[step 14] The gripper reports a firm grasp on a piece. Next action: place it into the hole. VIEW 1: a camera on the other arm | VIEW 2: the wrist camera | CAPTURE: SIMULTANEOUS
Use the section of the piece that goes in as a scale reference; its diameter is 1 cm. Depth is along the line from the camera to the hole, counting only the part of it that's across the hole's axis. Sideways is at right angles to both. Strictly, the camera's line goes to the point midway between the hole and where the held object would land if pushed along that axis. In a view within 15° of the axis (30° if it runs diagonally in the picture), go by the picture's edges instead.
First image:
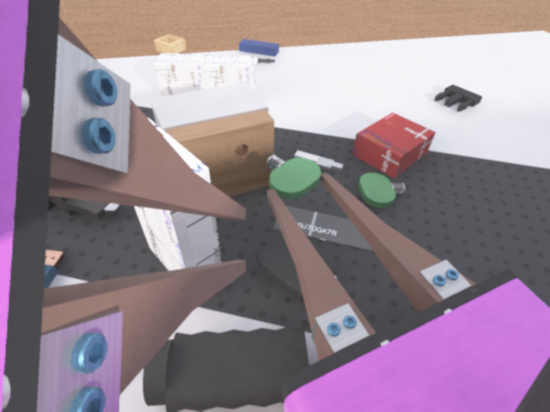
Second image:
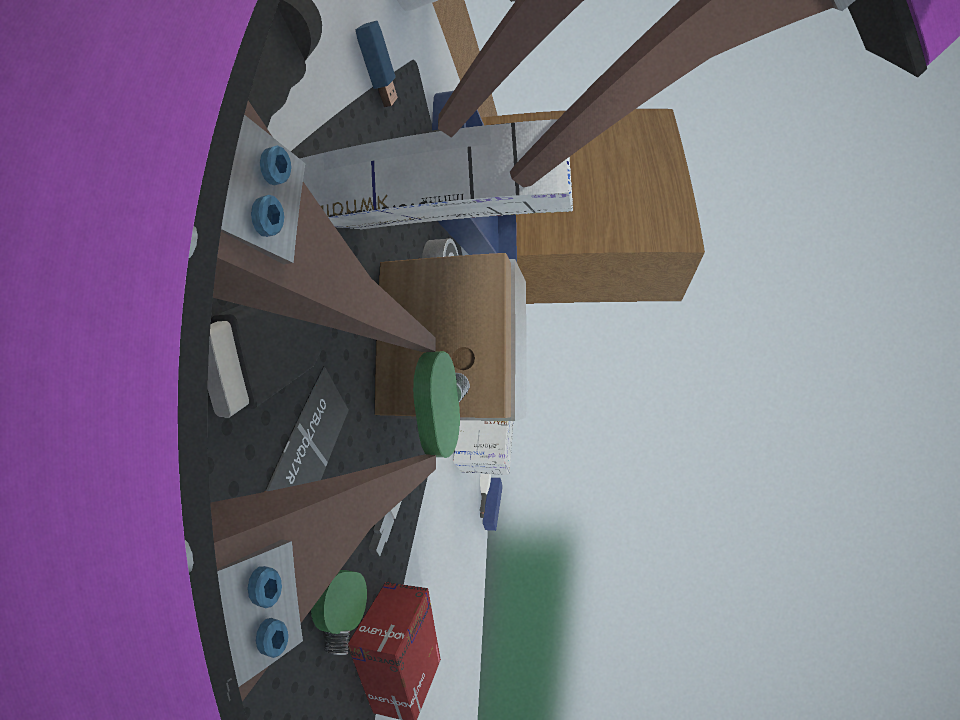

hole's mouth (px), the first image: (241, 150)
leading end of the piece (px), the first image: (271, 161)
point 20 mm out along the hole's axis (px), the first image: (251, 166)
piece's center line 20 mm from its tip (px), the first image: (292, 175)
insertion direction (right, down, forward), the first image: [-0.42, -0.65, 0.63]
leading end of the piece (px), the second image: (457, 384)
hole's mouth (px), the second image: (463, 358)
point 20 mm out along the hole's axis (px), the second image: (450, 353)
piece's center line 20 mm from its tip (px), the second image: (440, 402)
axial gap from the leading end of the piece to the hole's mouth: 25.0 mm
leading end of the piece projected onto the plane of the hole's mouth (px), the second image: (472, 386)
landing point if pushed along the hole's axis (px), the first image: (257, 141)
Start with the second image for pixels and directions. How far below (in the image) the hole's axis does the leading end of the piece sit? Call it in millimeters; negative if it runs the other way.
12.3
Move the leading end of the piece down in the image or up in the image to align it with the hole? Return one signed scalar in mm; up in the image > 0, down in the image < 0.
12.3
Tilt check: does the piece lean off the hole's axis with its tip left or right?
right
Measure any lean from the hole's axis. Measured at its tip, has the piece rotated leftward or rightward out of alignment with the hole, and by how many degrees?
Rightward, 2°
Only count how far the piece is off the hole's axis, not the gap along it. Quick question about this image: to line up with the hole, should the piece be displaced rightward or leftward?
It should be displaced leftward.
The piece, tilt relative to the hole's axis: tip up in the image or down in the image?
up
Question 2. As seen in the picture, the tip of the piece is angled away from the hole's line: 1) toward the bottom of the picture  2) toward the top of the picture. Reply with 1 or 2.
2
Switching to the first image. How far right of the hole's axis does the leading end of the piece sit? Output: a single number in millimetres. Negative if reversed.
12.9
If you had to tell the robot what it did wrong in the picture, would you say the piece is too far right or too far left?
I'd say it's too far right.
